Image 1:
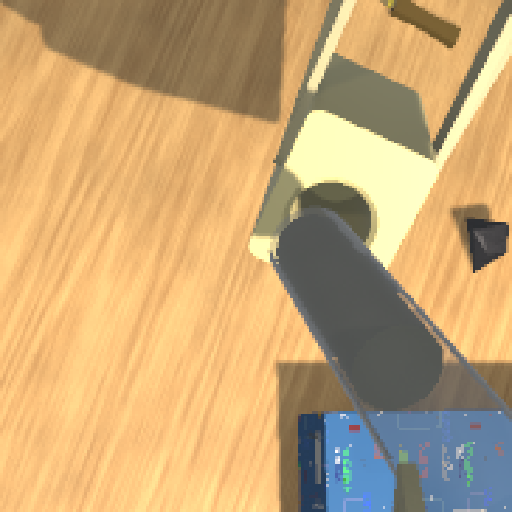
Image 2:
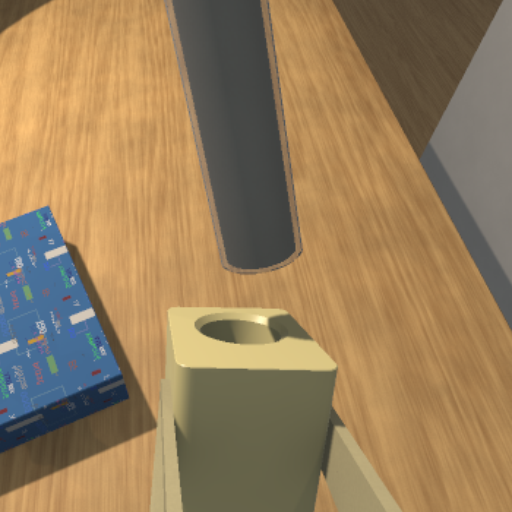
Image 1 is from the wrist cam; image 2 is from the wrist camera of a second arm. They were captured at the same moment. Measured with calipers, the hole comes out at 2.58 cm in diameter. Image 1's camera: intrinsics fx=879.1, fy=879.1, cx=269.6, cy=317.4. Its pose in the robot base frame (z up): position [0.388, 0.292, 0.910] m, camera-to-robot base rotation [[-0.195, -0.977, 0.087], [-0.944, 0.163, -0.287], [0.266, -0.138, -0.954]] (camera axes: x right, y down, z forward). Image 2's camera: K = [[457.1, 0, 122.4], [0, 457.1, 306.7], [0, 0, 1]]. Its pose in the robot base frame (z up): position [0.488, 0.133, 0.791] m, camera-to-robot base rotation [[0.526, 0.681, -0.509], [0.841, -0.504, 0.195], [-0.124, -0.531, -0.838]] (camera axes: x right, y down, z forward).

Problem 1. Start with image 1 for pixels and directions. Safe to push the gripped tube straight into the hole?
Not yet. Tilt the gripped tube's back end 18 degrees left and 2 degrees away from the camera, pivoting on its tip. Shift the gripped tube 5.0 mm right. Then guide it straight in.
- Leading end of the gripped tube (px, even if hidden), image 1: (309, 246)
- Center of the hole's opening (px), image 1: (330, 223)
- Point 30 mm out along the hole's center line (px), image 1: (325, 259)
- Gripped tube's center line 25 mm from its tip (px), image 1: (334, 280)
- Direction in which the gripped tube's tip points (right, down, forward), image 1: [-0.22, -0.43, 0.88]
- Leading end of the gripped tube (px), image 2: (261, 258)
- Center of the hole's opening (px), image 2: (240, 327)
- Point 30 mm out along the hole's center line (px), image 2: (248, 235)
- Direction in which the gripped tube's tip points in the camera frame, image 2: [0.29, 0.87, 0.41]
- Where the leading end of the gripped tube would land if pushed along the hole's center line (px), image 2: (254, 326)
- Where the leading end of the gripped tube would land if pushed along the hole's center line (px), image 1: (314, 219)
